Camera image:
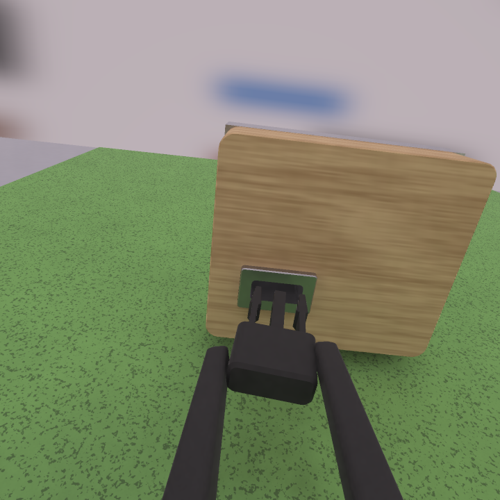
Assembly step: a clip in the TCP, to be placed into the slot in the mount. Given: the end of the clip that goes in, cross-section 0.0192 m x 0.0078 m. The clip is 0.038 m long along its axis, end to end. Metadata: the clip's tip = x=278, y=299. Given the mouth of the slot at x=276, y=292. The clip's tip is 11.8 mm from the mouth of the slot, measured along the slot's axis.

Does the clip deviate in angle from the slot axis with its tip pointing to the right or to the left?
Right
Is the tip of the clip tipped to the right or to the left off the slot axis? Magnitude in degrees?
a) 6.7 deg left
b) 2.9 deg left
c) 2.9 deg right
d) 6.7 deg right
d
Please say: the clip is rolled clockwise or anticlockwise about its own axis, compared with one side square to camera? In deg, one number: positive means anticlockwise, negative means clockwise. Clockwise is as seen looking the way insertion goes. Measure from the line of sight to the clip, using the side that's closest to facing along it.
-5.0
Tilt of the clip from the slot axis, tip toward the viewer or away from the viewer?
Toward
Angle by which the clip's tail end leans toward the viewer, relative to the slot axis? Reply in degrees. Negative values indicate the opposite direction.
-2.8
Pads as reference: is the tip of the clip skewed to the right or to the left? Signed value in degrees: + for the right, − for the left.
6.8
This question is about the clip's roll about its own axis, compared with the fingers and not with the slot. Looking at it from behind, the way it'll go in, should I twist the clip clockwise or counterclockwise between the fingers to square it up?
counterclockwise
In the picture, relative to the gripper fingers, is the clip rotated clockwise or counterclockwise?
It's rotated clockwise.
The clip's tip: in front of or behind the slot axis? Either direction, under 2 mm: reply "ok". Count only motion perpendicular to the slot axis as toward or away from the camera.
In front
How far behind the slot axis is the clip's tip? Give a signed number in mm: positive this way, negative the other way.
-4
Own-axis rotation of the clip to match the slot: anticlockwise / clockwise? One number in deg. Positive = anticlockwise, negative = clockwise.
1.2
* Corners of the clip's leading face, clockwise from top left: x=256, y=285, x=305, y=294, x=300, y=312, x=253, y=303
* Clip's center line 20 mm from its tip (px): x=274, y=338
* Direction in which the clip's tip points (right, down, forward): [0.13, -0.46, 0.88]
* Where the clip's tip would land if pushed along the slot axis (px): x=277, y=282
